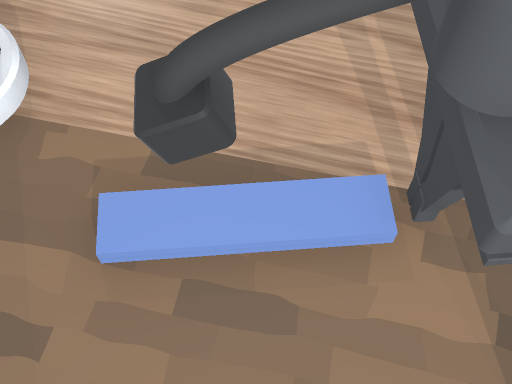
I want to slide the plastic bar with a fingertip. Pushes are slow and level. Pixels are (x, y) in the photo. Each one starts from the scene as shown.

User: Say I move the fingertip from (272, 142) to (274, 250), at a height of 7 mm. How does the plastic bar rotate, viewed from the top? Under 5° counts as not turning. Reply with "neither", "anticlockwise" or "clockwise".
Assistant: clockwise

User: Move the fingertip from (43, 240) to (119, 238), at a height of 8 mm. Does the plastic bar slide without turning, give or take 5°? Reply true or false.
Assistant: true

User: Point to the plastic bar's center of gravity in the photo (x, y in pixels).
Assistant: (246, 217)

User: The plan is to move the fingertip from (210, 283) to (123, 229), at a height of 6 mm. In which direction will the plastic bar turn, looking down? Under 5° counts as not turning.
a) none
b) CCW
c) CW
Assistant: c

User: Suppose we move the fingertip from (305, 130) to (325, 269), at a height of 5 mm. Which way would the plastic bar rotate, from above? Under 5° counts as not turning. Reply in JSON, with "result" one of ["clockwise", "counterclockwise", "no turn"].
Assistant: {"result": "clockwise"}

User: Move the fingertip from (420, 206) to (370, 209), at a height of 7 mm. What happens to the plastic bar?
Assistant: It slides along with almost no turn.

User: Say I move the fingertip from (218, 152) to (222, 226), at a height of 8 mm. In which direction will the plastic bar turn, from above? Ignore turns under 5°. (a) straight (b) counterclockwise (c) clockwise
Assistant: b

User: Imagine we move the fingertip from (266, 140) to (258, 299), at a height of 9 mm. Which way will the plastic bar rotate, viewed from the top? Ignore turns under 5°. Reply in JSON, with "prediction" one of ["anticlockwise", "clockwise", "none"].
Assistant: {"prediction": "clockwise"}

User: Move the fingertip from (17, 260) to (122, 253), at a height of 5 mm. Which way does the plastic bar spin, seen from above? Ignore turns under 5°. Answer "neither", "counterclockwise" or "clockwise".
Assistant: neither

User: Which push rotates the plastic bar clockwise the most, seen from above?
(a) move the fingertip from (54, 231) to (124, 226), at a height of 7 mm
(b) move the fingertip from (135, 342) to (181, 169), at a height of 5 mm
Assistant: (b)
